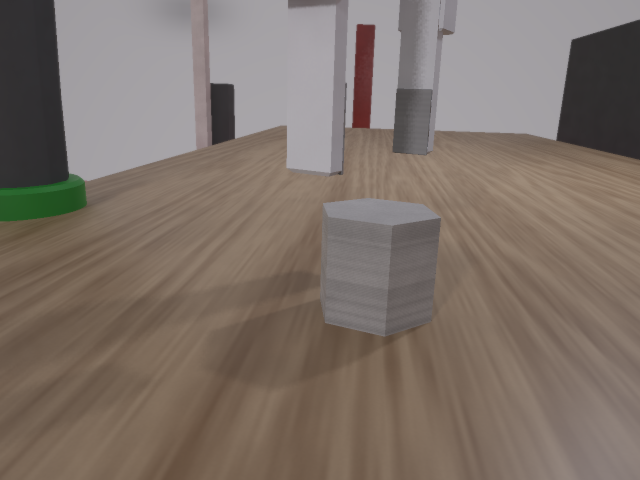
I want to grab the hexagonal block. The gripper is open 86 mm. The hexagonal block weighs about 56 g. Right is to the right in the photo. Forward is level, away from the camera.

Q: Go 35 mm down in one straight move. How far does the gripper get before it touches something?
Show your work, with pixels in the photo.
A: Path of the gripper's tip: (372, 161) to (368, 237)
Height above the table: 56 mm to 21 mm
After 15 mm, a finger hits the hexagonal block at (326, 212).
Answer: About 15 mm
